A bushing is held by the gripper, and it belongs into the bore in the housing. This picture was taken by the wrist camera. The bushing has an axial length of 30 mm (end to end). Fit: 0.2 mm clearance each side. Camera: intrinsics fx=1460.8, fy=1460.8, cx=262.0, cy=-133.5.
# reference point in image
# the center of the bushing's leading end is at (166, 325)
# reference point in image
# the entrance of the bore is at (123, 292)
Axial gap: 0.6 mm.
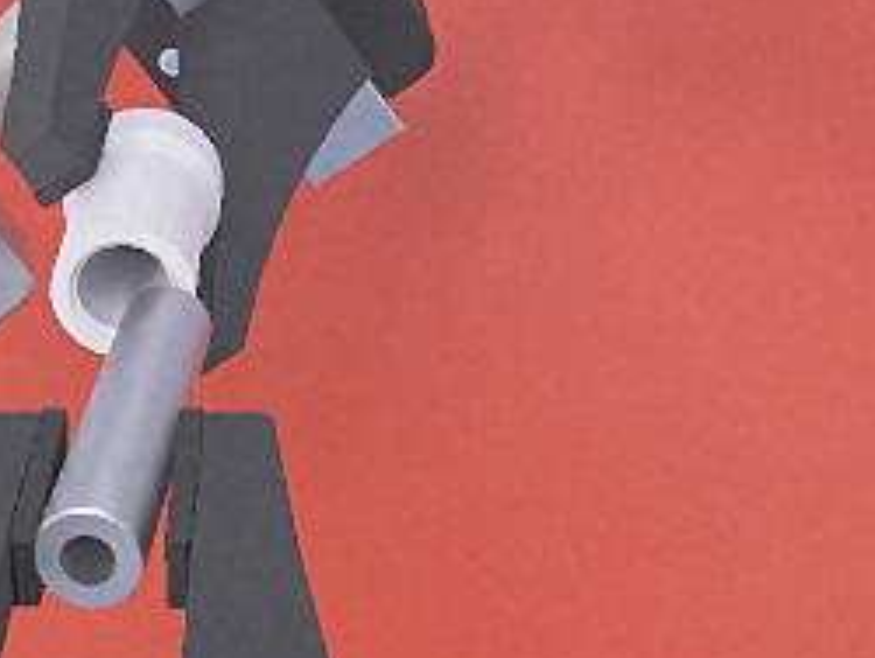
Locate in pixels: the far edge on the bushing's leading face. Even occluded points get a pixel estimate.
(160, 364)
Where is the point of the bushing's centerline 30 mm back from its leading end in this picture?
(89, 556)
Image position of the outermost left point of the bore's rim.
(76, 284)
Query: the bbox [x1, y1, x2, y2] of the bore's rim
[75, 249, 170, 334]
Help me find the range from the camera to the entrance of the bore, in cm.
13.6 cm
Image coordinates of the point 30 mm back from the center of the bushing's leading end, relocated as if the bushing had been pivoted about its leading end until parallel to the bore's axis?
(132, 561)
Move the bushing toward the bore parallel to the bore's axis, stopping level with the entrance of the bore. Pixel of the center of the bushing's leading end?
(167, 322)
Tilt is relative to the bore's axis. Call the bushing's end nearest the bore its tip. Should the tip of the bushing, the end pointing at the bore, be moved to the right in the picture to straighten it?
No
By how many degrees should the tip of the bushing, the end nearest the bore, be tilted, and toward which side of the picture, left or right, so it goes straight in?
5.8° to the left
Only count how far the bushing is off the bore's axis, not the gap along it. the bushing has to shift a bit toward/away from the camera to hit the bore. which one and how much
toward, 2.2 mm
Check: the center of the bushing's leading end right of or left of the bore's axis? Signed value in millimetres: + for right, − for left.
4.4
